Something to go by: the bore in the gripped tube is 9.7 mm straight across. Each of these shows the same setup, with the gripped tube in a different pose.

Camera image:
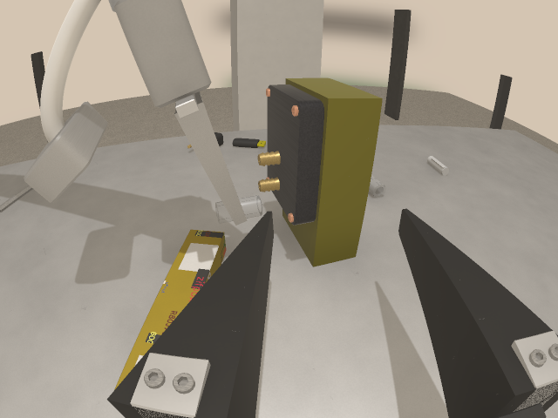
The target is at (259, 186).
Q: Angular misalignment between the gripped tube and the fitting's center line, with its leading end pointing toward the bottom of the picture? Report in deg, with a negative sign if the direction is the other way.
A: -1

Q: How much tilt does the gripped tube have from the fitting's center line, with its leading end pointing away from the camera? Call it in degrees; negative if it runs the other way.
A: 2

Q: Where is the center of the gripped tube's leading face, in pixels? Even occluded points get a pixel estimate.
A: (259, 205)

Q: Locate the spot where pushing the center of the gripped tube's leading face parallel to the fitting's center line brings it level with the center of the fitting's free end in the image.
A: (260, 205)

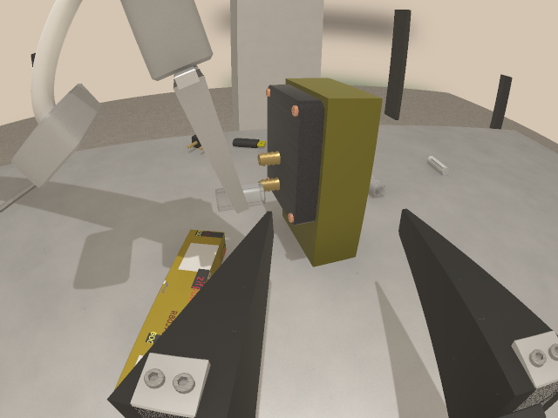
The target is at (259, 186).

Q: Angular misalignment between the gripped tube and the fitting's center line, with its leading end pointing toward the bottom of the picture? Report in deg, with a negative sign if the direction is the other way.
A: 0

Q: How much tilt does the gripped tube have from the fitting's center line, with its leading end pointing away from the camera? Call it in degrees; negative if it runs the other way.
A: 0

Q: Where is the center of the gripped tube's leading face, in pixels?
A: (262, 193)

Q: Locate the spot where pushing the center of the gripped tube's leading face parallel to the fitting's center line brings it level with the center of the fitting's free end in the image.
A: (262, 193)

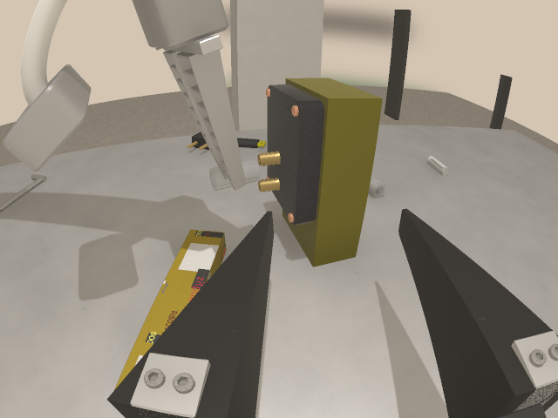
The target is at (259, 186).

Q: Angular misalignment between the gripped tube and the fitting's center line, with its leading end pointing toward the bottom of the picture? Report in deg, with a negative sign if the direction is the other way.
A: -4

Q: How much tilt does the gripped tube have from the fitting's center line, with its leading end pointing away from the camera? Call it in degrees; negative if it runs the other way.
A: 10

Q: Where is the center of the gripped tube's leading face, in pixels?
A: (255, 170)

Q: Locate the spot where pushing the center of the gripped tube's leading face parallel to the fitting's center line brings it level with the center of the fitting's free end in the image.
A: (258, 170)

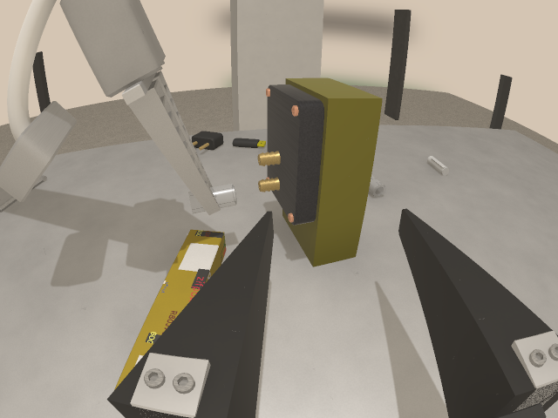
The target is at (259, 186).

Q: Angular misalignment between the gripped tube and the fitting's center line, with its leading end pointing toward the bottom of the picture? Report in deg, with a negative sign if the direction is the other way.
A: -2

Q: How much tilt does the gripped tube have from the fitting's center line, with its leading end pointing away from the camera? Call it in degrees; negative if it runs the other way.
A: 1

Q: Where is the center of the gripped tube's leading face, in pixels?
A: (234, 194)

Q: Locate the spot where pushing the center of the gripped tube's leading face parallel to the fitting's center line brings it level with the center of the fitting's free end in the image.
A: (259, 190)

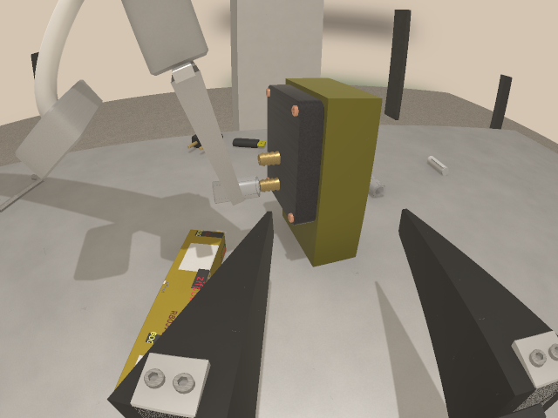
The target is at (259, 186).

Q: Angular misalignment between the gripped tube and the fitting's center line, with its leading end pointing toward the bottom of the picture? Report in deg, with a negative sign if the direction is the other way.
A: 0

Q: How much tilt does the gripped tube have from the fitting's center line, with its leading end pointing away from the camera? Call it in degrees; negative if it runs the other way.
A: 0

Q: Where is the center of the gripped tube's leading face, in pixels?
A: (257, 186)

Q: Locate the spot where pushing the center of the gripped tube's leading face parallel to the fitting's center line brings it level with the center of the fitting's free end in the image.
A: (259, 186)
